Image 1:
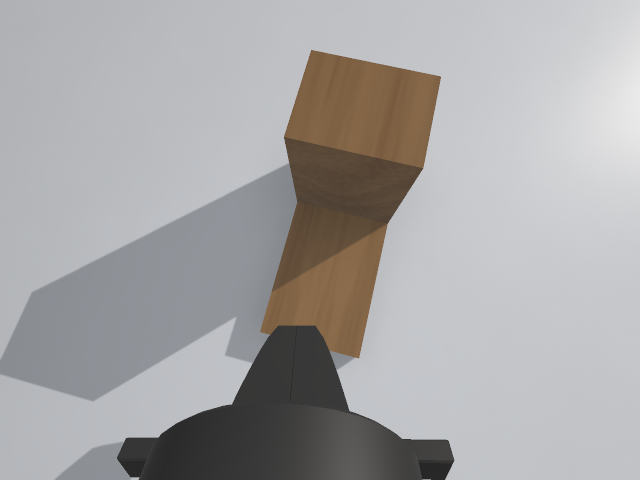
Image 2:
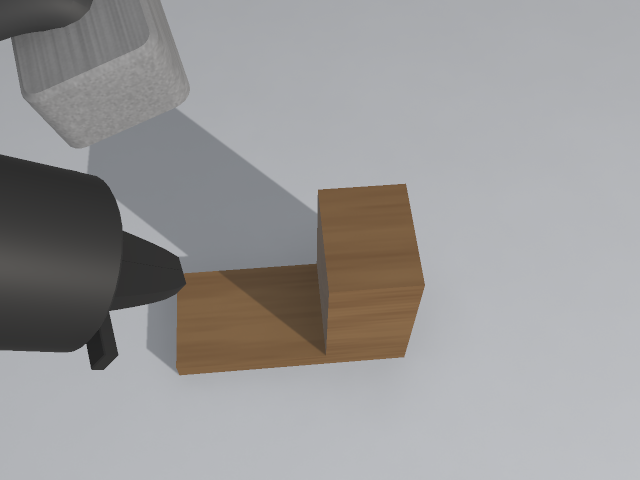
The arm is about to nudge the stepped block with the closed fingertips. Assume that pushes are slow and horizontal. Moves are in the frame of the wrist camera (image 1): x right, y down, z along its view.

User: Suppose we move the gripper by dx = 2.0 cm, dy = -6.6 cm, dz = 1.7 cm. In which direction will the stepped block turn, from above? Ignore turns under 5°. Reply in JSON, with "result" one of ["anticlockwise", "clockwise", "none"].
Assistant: {"result": "none"}
